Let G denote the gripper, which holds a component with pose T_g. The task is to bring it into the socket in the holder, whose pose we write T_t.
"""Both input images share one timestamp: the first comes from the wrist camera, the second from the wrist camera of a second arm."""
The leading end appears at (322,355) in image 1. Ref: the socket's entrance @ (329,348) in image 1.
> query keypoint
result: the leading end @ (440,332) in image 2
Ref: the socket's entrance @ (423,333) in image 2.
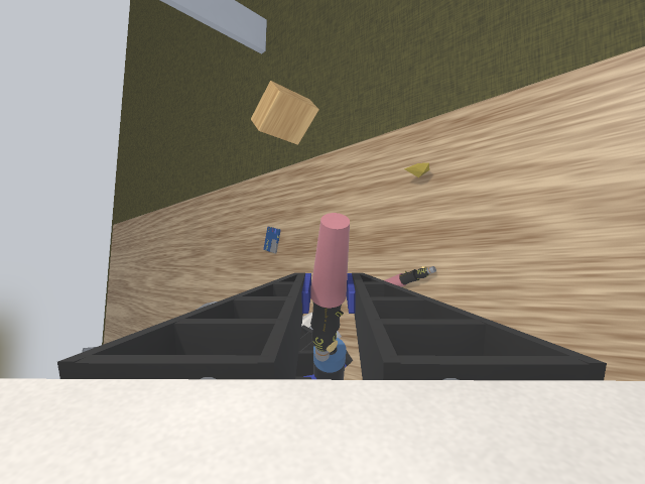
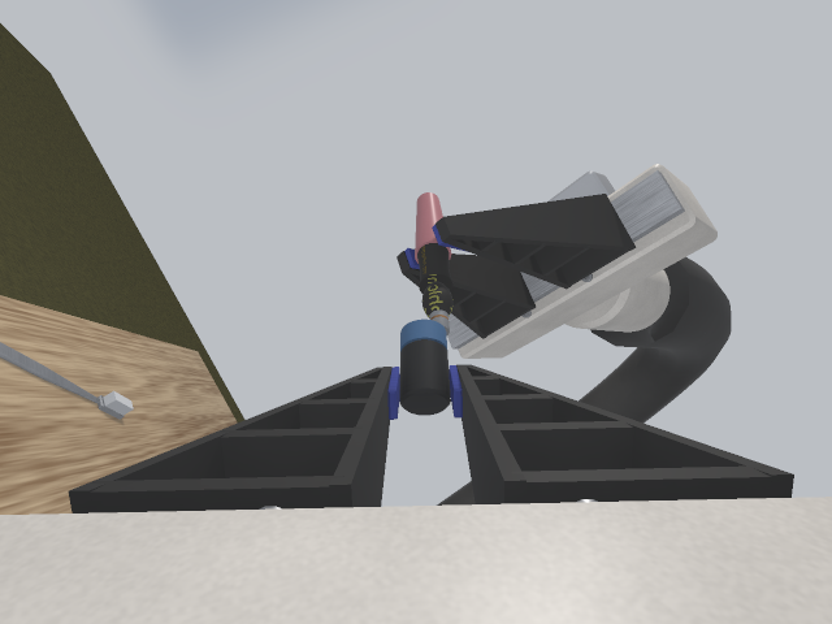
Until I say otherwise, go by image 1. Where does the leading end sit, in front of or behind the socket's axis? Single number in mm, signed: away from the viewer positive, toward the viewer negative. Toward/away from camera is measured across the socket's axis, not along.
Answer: -4.1
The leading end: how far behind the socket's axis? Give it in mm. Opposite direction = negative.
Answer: -4.1
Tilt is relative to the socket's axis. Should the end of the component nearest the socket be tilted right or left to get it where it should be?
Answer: right
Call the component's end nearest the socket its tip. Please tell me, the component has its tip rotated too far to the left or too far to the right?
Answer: Too far to the left.
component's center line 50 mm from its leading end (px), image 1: (331,262)
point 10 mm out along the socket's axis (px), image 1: (330,333)
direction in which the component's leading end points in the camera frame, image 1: [-0.06, 0.80, 0.60]
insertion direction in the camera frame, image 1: [-0.02, 0.80, 0.60]
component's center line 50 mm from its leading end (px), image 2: (430,228)
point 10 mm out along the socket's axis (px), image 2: (422,308)
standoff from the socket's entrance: 0.7 mm
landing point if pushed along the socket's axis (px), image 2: (440,334)
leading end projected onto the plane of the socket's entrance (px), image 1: (322,356)
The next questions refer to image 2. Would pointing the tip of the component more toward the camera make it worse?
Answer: Yes
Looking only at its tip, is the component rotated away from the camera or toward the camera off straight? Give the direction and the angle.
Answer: Toward the camera, 2°
